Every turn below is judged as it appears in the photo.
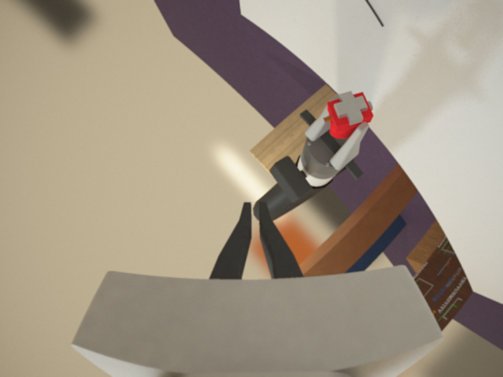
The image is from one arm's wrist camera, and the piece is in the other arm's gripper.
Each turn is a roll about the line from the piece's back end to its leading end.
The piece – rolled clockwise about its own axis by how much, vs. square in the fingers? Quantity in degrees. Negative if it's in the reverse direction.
+23.0
